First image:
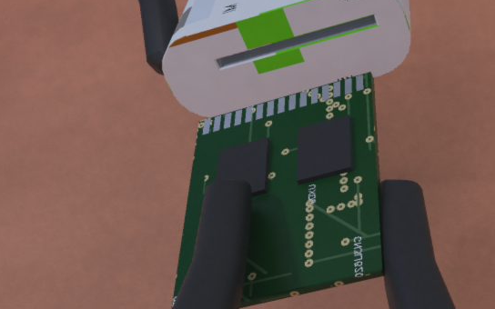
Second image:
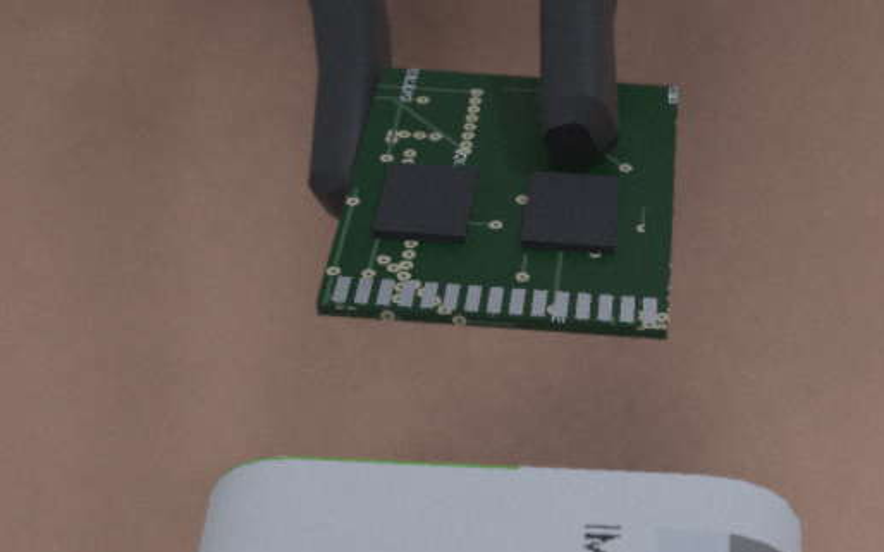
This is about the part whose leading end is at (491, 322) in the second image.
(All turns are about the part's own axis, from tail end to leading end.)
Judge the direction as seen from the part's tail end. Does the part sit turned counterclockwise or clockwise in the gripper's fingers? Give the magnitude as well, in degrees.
Counterclockwise, 22°

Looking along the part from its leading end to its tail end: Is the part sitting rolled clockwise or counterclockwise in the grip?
Clockwise

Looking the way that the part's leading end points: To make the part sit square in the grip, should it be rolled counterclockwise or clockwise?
Clockwise

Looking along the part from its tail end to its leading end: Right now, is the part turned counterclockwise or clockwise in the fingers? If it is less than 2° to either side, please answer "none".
Counterclockwise

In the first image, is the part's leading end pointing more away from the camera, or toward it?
Away

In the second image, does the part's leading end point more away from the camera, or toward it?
Toward
